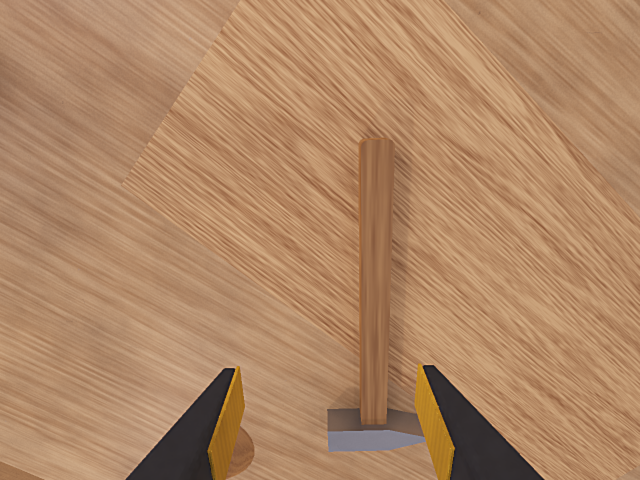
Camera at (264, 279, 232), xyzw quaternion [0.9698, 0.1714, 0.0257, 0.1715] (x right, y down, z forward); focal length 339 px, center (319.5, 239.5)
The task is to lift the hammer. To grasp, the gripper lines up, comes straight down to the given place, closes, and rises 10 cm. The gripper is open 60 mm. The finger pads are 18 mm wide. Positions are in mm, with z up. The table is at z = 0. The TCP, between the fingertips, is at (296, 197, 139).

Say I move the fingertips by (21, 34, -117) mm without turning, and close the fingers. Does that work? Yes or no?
No
